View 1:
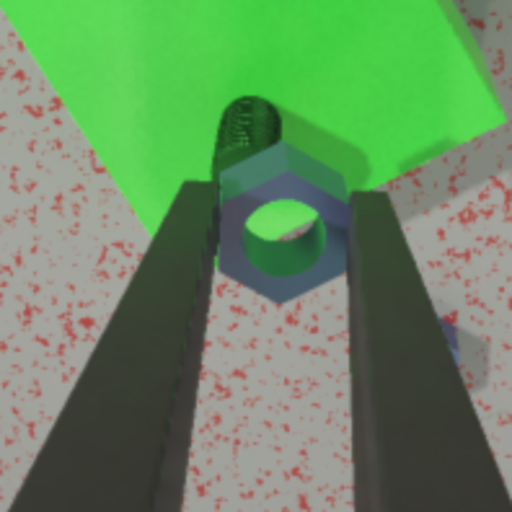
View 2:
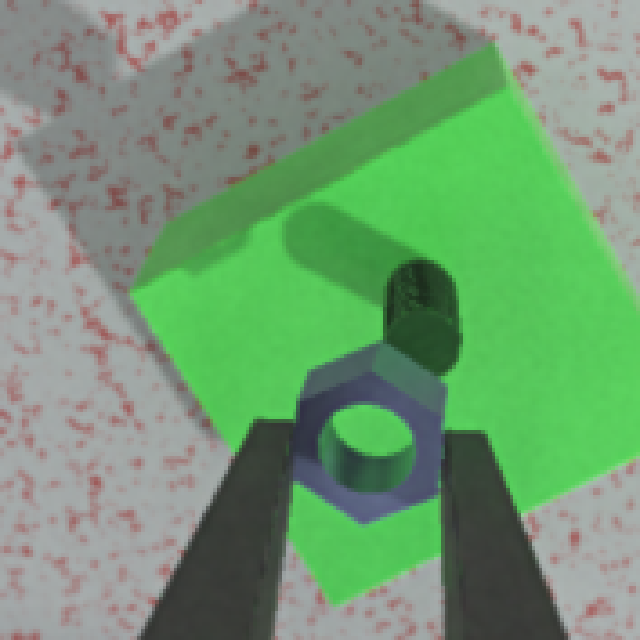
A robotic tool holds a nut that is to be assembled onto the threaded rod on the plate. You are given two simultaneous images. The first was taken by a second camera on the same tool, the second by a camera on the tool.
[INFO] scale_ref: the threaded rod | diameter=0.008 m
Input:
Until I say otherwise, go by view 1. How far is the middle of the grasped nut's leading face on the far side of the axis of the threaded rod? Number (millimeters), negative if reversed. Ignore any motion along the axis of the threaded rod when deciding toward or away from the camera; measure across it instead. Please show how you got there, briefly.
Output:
View 1: leading end at (279, 204), threaded rod at (244, 176)
View 2: leading end at (376, 413), threaded rod at (422, 347)
Let g be the gap along the axis, d the offset away from view 1's camera, and s the offset to the right in view 1
s ≈ 4.1 mm
In view 1 it looks 2.3 mm out along the axis: 0.46 g + 0.89 d - 0.03 s = 2.3
In view 2 it looks 5.8 mm out along the axis: 0.41 g - 0.9 d - 0.12 s = 5.8
Solving: g = 10.0 mm, d = -2.4 mm
Answer: -2.4
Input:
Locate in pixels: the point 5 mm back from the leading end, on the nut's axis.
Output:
(282, 229)
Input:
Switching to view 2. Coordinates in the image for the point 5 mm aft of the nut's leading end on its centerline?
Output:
(369, 439)
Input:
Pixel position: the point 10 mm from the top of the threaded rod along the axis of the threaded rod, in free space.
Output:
(424, 393)
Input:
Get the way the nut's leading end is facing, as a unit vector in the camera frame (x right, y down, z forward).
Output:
[0.13, -0.21, 0.97]
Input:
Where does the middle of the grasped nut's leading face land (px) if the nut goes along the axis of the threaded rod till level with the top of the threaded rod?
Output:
(378, 365)
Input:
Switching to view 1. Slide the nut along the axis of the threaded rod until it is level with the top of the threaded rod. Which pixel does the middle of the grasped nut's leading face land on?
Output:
(282, 160)
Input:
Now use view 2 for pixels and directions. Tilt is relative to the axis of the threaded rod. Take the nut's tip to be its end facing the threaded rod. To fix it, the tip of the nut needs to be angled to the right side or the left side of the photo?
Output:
It needs to be angled to the left side.
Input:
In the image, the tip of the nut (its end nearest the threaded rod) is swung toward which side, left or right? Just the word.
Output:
right
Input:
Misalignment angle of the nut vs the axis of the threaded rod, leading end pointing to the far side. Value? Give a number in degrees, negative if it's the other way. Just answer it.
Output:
0
